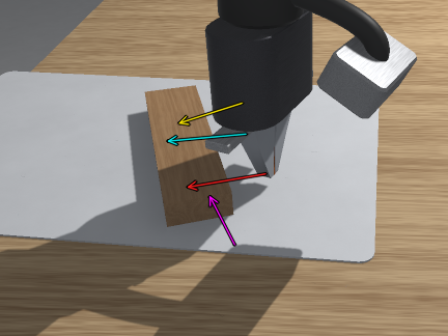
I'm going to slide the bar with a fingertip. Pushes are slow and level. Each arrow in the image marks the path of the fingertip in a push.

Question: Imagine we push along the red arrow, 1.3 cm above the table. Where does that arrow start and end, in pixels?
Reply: From (265, 173) to (188, 187)

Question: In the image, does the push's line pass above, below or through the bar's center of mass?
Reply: Below it

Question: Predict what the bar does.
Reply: It slides, and turns clockwise by about 20° (seen from above).
